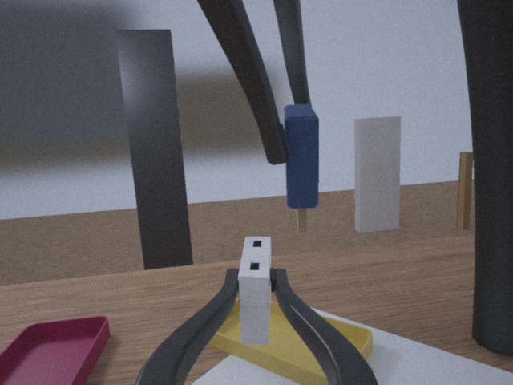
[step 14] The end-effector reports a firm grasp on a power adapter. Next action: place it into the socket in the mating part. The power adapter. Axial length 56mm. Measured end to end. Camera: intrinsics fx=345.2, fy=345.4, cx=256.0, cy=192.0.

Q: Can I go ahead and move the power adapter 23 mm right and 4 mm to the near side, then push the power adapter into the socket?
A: Not yet. That move goes the wrong way. Tilt the power adapter's rear end 2.9° right, pivoting on its tip. Shift the power adapter 23 mm left and 4 mm to the near side. Then push it straight in.
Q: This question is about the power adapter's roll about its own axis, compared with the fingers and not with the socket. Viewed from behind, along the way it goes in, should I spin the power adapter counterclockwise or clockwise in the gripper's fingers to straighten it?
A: clockwise
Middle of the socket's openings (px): (256, 254)
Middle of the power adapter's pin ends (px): (300, 220)
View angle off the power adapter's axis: 64.7°
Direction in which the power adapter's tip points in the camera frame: [0.06, 0.94, 0.35]
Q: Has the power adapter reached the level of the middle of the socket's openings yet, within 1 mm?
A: No
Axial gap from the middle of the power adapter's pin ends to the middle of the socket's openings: 18 mm
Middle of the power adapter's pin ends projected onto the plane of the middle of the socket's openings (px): (299, 251)
